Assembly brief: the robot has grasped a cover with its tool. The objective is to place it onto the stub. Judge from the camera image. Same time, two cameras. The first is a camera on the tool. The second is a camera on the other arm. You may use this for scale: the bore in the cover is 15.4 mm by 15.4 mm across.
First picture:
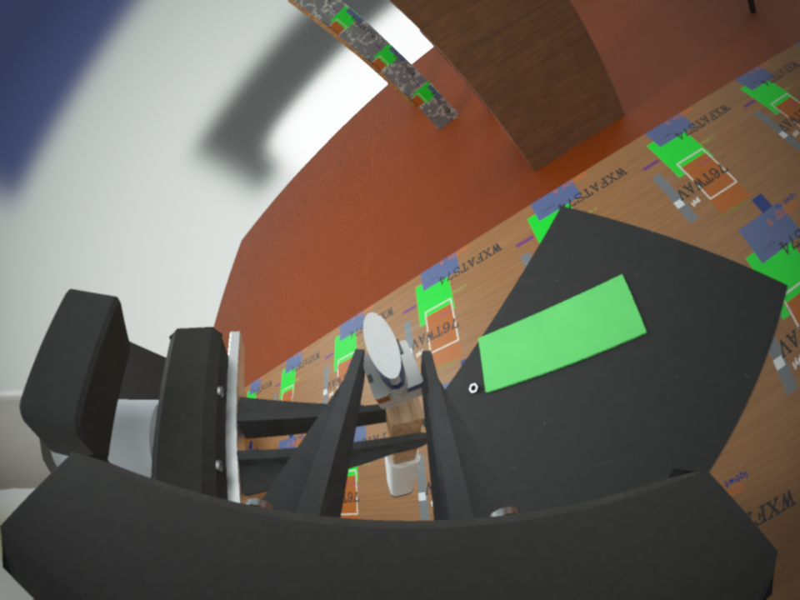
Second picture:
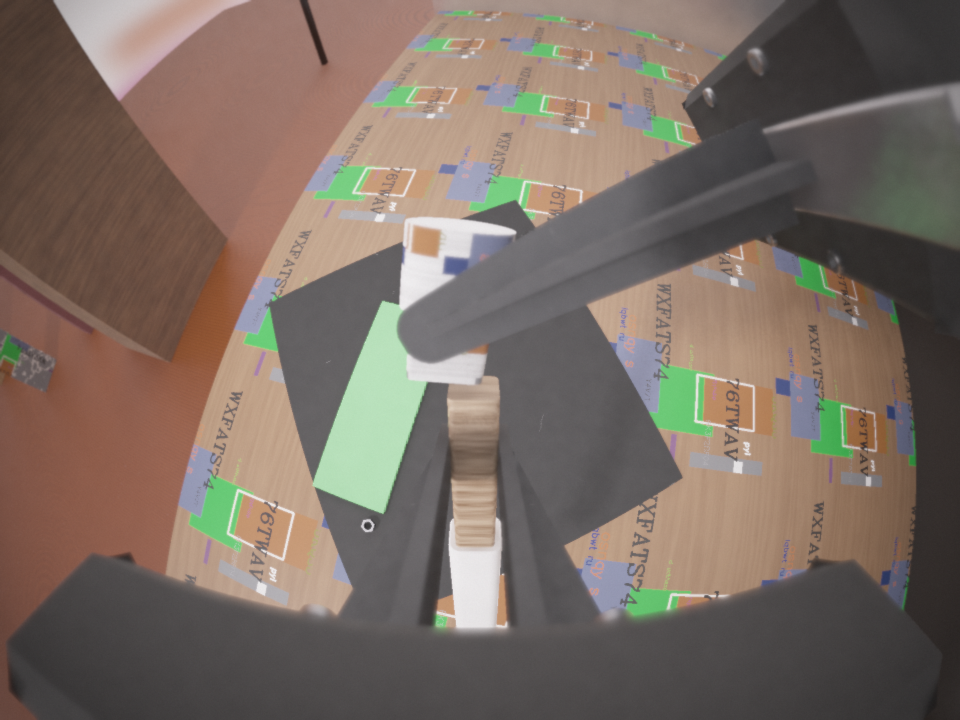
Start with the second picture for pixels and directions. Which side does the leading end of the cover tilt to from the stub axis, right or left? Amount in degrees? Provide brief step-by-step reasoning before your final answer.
Leading end at (444, 361)
30 mm back along its center line: (457, 256)
If it were straight, that would be at (440, 249)
The difference has a component of 17.1 px right
At about 4.2 px/mm, that's 17.1 / 4.2 = 4.1 mm
Its rear end leans asin(4.1 / 30) = 8° that way, so its leading end points left
Final answer: left, 8 degrees

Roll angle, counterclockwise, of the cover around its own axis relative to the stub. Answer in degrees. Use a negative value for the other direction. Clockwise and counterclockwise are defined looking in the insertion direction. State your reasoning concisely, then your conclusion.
Across its leading end, its midline runs from (408, 358) to (479, 363)
Matched to the stub, that would run from (408, 356) to (479, 365)
So it's rolled about 5° counterclockwise
Final answer: +5

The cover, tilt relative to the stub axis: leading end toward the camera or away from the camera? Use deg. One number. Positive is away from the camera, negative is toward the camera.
+10

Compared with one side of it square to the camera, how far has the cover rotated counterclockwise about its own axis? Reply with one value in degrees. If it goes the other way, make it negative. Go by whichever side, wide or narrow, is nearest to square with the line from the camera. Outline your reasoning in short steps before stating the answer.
Across its leading end, its midline runs from (408, 358) to (479, 363)
Square to the camera, that would run from (408, 356) to (479, 365)
So it's rolled about 4° counterclockwise
Final answer: +4

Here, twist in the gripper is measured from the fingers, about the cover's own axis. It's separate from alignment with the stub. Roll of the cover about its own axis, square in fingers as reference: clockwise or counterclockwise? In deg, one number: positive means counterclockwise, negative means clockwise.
+21

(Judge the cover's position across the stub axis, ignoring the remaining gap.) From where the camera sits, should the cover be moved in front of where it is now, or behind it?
behind

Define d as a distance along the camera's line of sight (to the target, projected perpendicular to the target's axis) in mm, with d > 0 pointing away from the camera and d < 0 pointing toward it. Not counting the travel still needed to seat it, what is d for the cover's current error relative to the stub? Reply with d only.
-1.1
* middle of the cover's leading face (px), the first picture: (396, 382)
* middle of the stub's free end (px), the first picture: (404, 407)
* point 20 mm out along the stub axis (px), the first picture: (405, 384)
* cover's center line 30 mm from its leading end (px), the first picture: (384, 353)
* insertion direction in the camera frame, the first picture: [-0.01, 0.70, 0.72]
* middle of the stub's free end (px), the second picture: (473, 387)
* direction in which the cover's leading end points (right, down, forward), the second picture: [-0.15, 0.81, 0.57]
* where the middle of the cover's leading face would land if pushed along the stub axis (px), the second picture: (445, 390)
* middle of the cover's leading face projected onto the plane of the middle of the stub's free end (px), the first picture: (396, 392)

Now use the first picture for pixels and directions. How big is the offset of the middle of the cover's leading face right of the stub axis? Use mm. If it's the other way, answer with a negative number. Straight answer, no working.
-3.7
